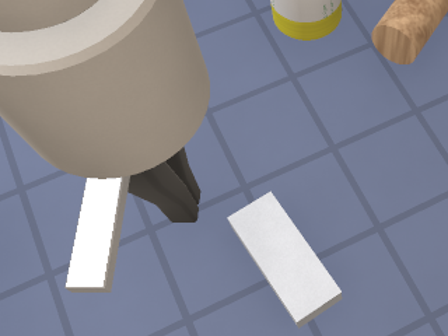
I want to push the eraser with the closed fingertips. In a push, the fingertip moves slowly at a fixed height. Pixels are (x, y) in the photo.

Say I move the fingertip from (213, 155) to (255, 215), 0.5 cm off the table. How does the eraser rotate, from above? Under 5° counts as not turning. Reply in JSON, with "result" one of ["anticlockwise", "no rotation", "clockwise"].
{"result": "no rotation"}
